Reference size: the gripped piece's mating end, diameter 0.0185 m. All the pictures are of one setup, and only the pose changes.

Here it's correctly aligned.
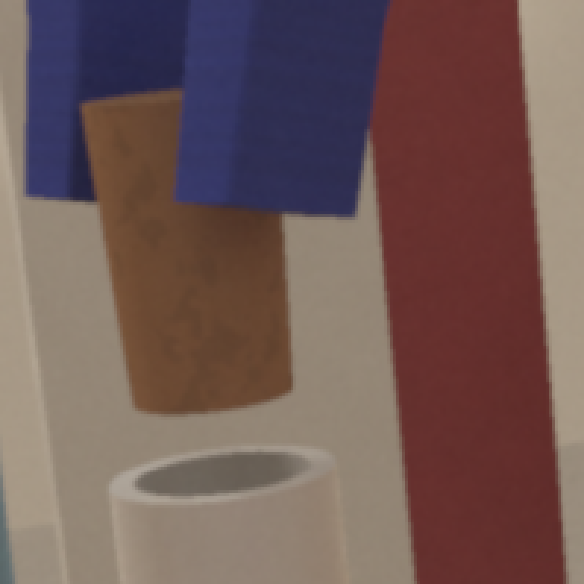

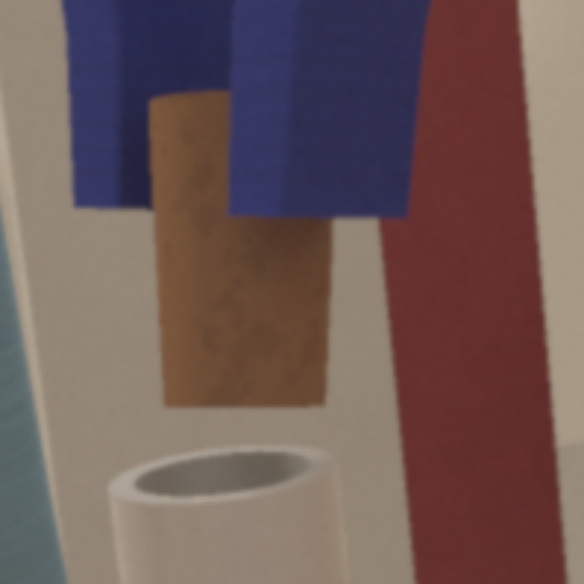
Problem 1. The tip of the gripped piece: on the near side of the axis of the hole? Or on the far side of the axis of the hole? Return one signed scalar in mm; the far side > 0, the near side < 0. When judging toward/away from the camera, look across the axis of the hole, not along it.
-2
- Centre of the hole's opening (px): (222, 473)

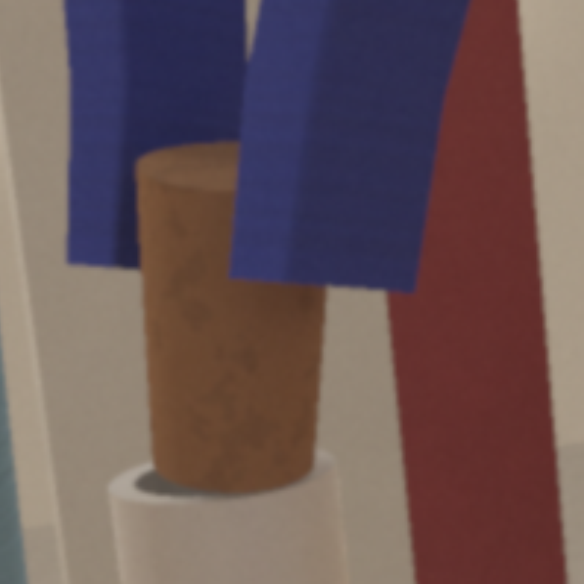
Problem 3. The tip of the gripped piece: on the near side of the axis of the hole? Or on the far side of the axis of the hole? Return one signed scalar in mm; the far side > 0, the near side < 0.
-3
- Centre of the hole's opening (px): (222, 473)

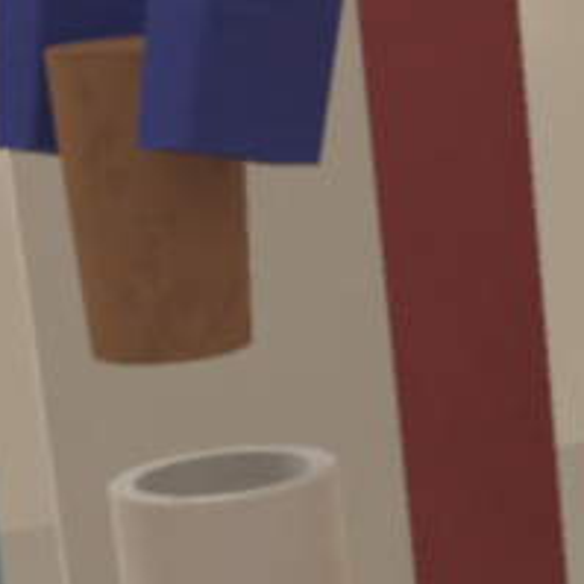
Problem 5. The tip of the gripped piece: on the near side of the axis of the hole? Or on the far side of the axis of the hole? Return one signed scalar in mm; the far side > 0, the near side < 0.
1
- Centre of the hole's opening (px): (222, 473)

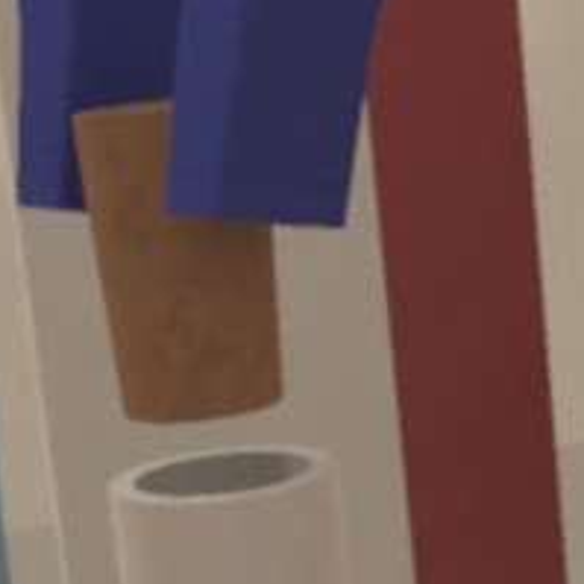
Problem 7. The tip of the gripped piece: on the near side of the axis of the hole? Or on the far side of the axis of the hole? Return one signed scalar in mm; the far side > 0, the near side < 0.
1
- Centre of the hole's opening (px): (222, 473)

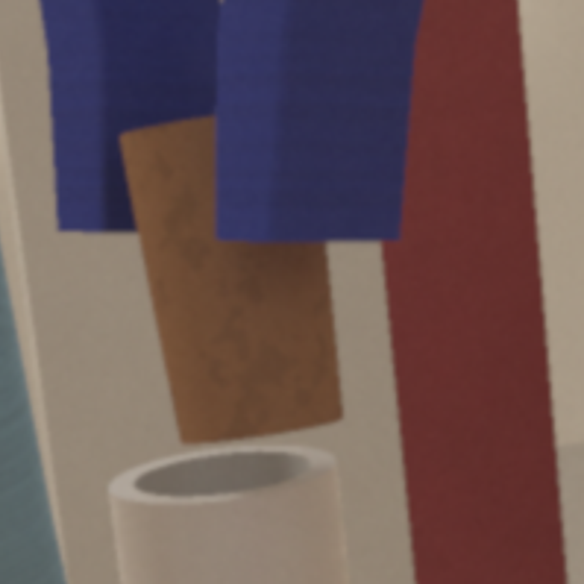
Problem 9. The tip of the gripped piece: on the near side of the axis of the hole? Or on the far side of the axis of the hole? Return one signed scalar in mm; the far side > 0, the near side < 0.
-7
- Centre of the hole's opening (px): (222, 473)

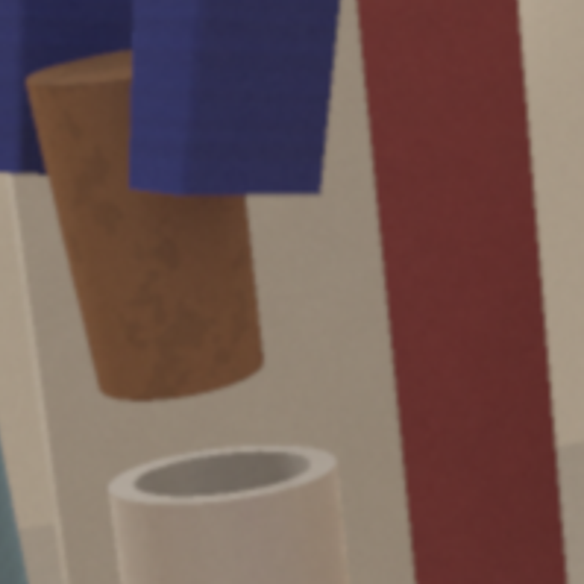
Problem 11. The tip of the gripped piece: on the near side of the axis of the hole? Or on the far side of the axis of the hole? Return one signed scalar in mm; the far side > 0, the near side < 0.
-8
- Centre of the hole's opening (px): (222, 473)

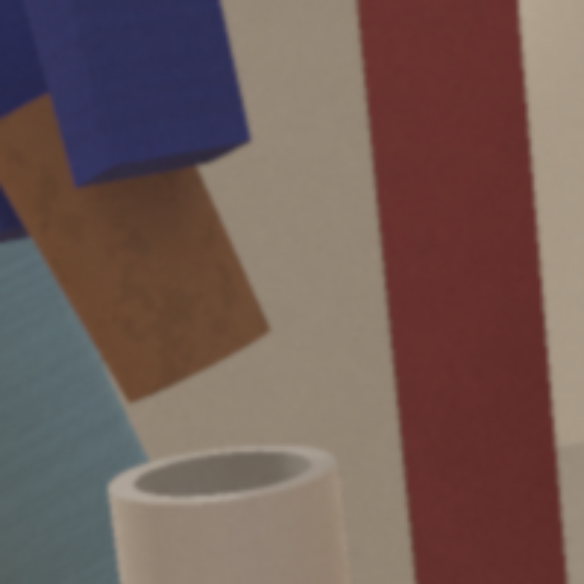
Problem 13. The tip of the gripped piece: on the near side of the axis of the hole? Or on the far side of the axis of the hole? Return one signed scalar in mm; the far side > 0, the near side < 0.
1
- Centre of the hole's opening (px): (222, 473)
